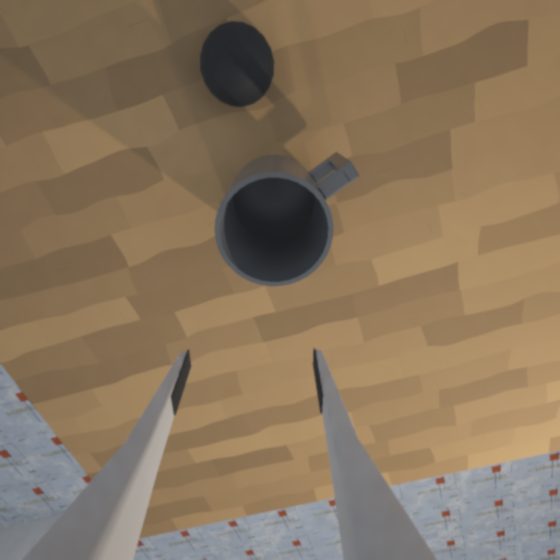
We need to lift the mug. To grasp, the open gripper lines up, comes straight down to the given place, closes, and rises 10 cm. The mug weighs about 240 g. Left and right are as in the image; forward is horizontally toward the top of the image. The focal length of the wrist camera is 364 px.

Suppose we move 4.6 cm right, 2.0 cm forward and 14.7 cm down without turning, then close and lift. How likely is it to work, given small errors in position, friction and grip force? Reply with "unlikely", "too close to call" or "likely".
likely

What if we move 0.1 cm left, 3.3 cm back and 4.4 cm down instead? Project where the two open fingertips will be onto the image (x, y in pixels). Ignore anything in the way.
(210, 357) and (301, 356)

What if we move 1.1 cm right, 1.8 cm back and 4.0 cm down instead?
(230, 339) and (325, 338)

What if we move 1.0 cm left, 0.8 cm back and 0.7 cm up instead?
(165, 384) and (290, 383)

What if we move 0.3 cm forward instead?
(189, 351) and (313, 350)

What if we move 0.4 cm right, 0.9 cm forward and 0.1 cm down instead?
(198, 338) and (323, 336)

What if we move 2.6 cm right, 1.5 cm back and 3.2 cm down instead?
(256, 343) and (355, 342)

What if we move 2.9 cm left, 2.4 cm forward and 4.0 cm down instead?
(143, 268) and (249, 267)

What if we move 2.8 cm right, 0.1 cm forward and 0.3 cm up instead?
(255, 359) and (380, 358)
